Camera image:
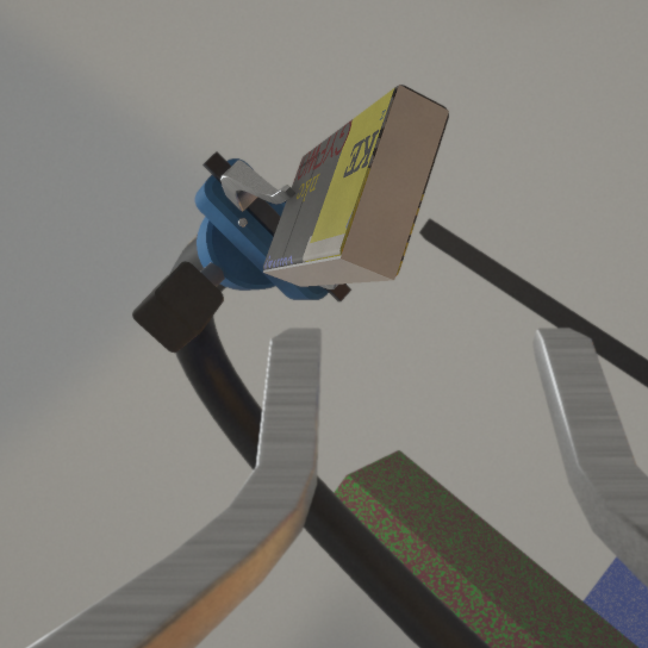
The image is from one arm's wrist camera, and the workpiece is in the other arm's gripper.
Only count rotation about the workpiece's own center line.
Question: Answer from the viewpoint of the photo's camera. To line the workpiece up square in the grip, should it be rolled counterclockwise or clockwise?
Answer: clockwise
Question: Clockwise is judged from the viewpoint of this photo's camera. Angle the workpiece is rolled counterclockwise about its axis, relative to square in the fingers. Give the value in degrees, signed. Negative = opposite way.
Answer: +24
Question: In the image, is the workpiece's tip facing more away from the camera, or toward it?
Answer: toward
